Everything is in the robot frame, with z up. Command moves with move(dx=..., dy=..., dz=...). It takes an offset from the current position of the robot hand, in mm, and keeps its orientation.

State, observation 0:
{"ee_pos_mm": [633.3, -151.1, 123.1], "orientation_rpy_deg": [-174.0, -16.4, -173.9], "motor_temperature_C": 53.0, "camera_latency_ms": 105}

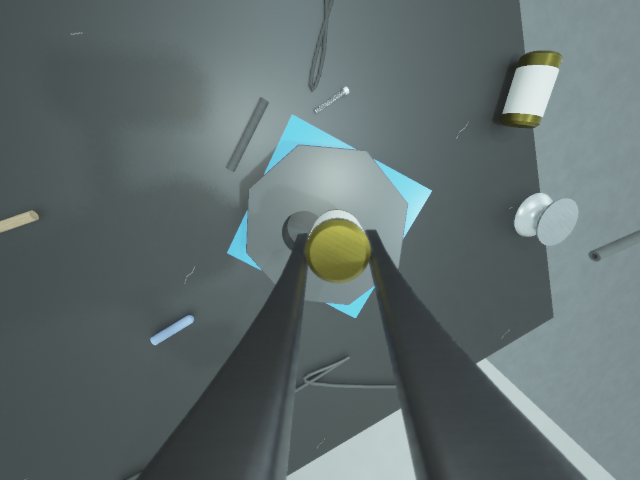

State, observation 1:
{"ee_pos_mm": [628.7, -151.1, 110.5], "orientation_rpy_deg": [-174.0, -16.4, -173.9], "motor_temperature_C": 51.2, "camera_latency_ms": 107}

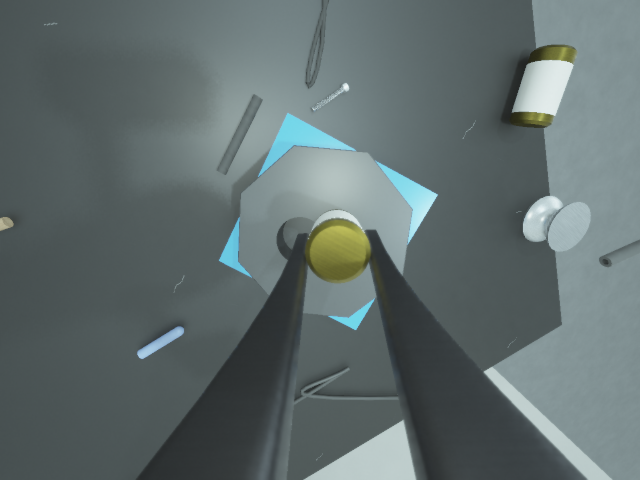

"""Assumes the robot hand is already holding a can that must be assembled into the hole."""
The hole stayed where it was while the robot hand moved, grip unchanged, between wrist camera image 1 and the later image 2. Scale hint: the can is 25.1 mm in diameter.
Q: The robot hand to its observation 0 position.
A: move(dx=4.6, dy=0.0, dz=12.6)
